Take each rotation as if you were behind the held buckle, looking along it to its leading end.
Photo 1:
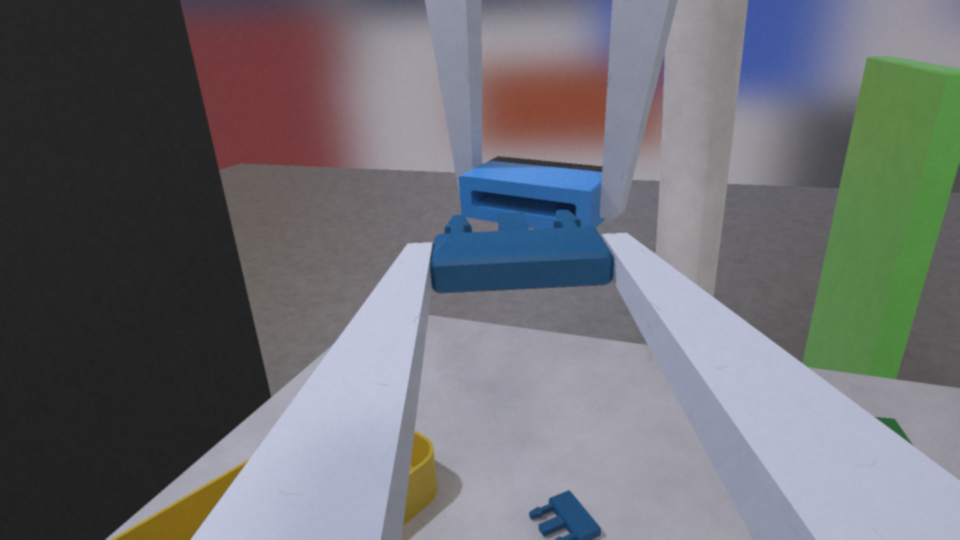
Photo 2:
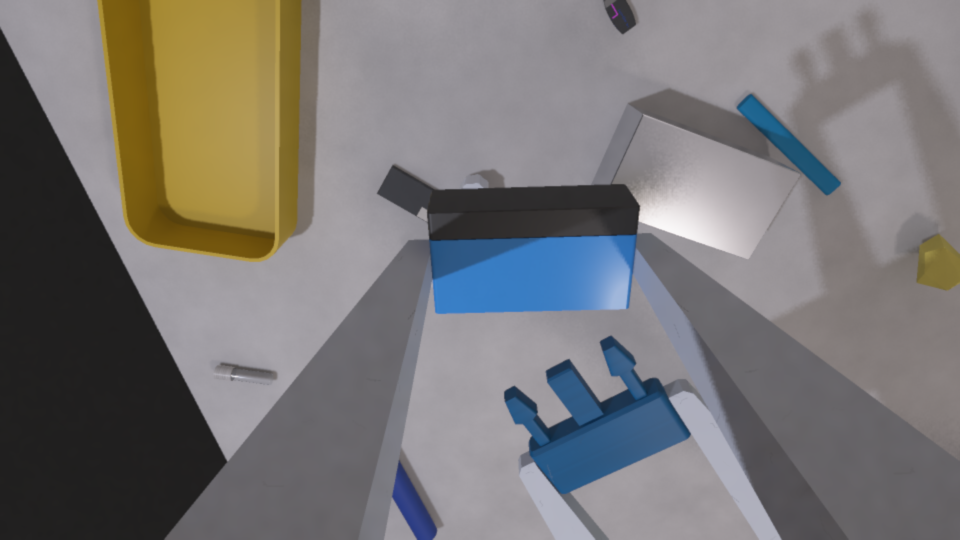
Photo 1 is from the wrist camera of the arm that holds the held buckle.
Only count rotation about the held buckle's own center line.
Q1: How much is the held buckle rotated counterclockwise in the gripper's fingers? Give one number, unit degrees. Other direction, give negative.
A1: 0.0

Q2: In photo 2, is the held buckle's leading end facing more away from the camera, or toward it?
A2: Toward

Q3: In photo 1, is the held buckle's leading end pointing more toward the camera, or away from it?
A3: Away
